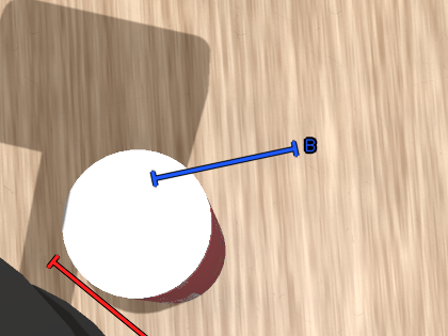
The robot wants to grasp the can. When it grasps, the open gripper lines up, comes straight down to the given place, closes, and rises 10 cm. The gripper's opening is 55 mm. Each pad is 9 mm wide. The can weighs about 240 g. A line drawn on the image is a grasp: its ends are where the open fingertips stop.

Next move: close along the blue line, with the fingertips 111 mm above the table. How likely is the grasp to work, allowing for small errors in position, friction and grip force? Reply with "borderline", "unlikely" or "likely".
unlikely
